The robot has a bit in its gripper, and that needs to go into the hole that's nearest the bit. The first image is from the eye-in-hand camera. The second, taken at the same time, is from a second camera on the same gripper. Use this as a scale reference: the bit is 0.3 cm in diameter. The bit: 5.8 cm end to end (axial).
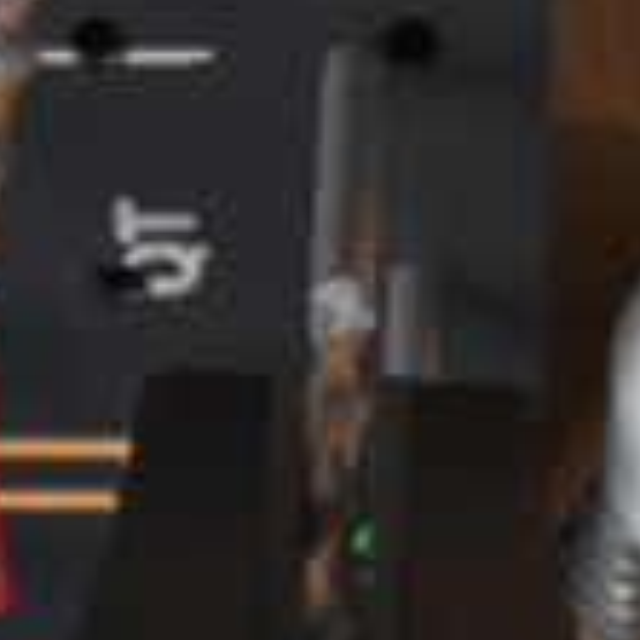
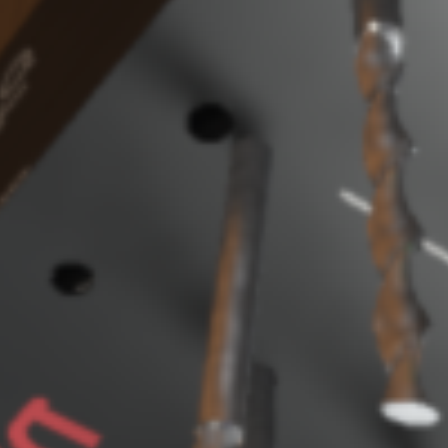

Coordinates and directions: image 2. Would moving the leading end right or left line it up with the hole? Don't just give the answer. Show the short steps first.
Leading end at (253, 150), hole at (209, 123)
Gap along the axis ≈ 1.2 mm
Pushed straight in, it lands at (253, 139)
Its miss has a component of 43.4 px right
Scale that way ≈ 13.99 px/mm
Offset = 43.4 / 13.99 = 3.1 mm
Answer: left
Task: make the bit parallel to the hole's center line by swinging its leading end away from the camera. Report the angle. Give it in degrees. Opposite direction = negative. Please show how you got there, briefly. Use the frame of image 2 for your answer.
If it were straight, the bit would be seen about 37° from end-on
It's seen about 44° from end-on
Its back end leans 44 - 37 = 7° away from the camera, so its leading end points toward the camera
Answer: 7
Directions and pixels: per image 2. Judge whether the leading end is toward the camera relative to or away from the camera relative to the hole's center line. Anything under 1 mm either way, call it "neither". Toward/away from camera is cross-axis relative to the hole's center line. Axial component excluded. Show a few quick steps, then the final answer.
Image 2: leading end at (253, 150), hole at (209, 123)
Image 1: leading end at (352, 65), hole at (411, 42)
Let g be the gap along the axis, d the offset away from image 2's camera, and s the offset to the right in image 2
s ≈ 3.1 mm
In image 2 it looks 1.8 mm out along the axis: 0.6 g + 0.8 d - 0.01 s = 1.8
In image 1 it looks 1.3 mm out along the axis: 0.56 g - 0.65 d + 0.51 s = 1.3
Solving: g = 1.2 mm, d = 1.4 mm
Answer: away
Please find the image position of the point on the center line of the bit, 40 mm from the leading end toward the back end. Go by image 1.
(336, 484)
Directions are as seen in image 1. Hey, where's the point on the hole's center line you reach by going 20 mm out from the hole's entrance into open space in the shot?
(410, 266)
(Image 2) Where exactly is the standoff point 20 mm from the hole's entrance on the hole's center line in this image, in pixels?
(208, 313)
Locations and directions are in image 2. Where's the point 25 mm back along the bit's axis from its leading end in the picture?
(220, 425)
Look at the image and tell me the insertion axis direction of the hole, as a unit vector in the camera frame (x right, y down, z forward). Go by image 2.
[0.01, -0.79, 0.61]
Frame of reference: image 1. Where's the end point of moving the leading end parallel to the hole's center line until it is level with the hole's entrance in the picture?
(353, 53)
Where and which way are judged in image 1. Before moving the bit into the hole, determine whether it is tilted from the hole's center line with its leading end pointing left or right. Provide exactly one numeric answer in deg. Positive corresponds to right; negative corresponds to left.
0
